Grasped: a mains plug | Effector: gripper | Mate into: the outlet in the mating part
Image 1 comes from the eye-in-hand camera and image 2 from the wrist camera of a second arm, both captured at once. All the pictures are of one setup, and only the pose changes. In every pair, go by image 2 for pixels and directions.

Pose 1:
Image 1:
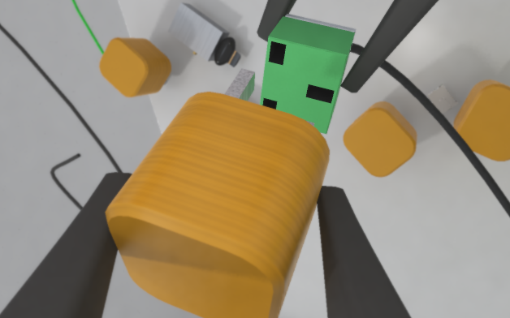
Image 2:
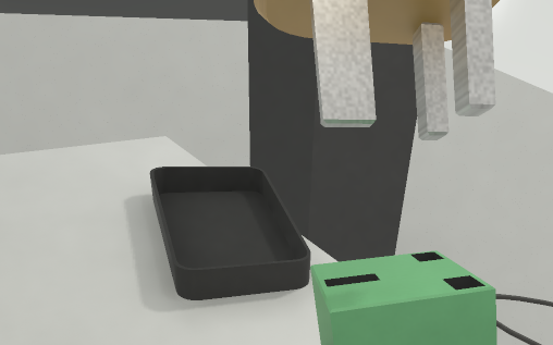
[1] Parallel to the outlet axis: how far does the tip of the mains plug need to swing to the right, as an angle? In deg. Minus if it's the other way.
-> +1
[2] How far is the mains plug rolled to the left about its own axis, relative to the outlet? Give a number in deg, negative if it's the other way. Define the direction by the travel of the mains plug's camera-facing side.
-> 0
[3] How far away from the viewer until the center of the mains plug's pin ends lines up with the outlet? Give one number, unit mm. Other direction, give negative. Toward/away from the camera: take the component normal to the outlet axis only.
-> +3.4
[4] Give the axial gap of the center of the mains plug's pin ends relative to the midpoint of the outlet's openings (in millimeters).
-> 25.3 mm

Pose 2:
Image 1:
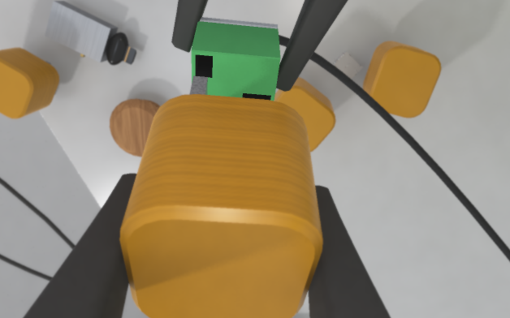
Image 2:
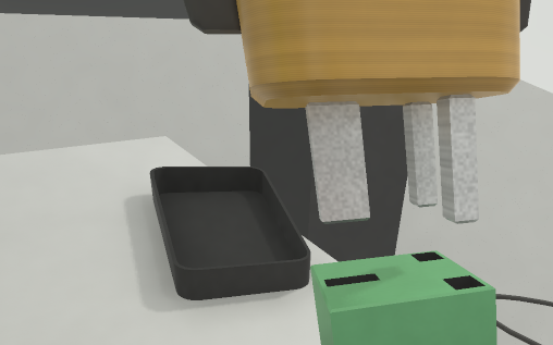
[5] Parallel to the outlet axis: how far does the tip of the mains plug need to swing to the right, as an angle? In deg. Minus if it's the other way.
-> 0
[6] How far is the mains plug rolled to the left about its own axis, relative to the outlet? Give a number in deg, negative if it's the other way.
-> 0
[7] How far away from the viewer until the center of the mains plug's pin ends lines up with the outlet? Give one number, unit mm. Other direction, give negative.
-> 0.0
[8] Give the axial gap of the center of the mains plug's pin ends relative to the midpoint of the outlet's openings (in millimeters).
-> 10.4 mm

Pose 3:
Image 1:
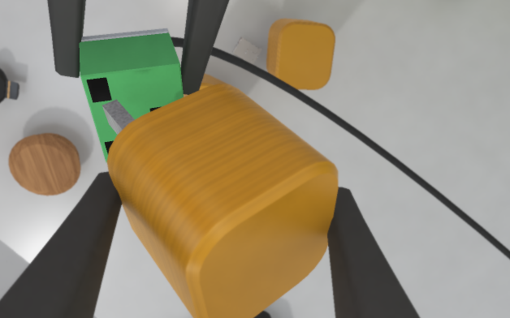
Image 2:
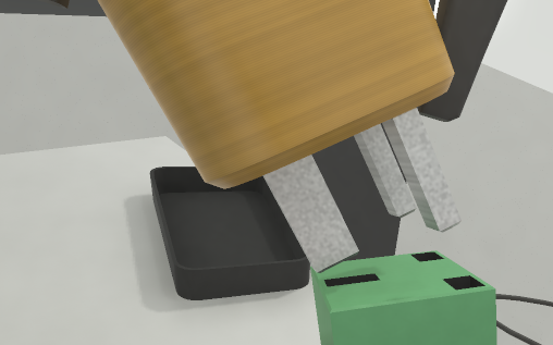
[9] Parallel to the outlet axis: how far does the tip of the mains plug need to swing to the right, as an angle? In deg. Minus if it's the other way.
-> -19
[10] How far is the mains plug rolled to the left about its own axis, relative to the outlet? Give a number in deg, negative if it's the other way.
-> -4
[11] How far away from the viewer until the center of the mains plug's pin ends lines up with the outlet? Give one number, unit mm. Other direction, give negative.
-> +0.5
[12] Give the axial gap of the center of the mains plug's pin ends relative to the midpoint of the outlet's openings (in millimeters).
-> 6.1 mm

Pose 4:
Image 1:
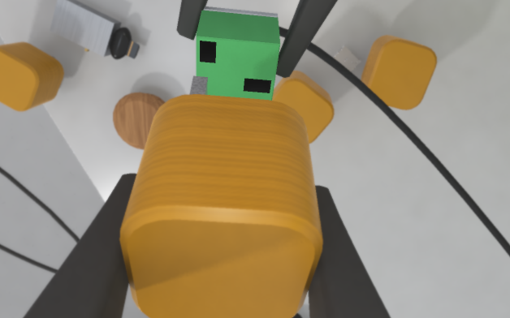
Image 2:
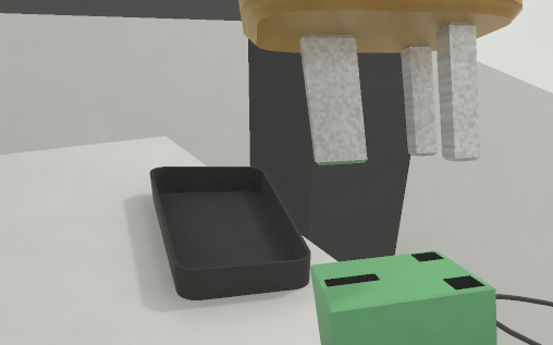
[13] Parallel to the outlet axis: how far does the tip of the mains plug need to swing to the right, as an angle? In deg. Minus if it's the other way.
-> 0
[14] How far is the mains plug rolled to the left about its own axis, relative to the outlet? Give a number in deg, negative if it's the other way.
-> 0
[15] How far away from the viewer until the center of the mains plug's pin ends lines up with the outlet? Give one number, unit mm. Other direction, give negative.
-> +0.2
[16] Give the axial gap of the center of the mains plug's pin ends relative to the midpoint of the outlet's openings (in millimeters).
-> 19.8 mm

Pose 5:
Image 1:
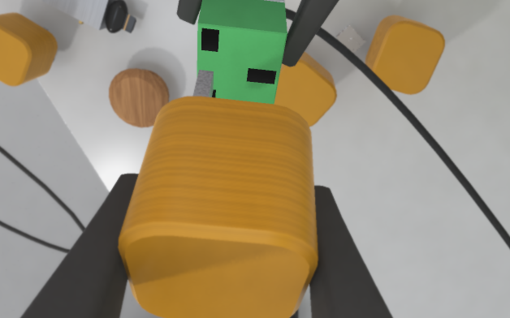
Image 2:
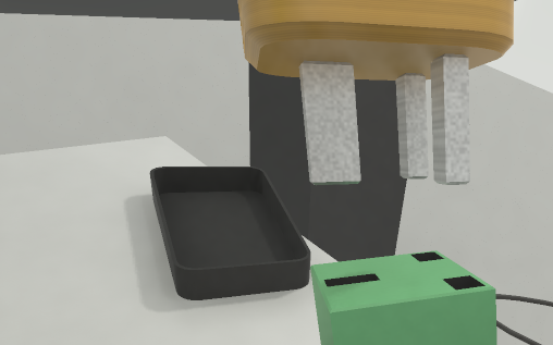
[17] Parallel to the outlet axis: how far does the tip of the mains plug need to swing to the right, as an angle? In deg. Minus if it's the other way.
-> +2
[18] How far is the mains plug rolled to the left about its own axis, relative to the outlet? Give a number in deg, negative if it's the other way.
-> -1
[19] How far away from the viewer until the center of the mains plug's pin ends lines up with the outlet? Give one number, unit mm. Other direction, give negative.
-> -2.1
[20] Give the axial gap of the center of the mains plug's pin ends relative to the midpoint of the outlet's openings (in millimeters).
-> 16.1 mm

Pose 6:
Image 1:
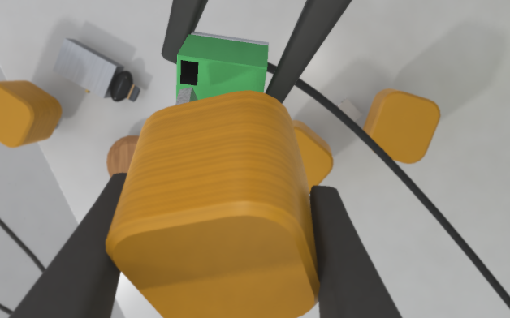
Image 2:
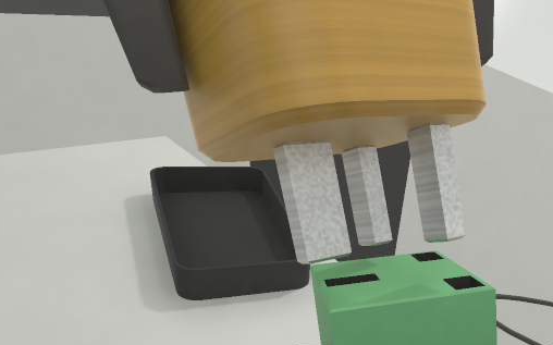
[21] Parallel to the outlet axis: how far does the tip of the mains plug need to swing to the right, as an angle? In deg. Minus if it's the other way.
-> -5
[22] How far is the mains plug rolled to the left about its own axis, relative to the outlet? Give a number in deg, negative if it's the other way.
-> -22
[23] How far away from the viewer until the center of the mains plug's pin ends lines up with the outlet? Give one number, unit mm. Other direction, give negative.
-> +1.2
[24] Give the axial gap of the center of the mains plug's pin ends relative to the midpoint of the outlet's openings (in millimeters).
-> 4.8 mm
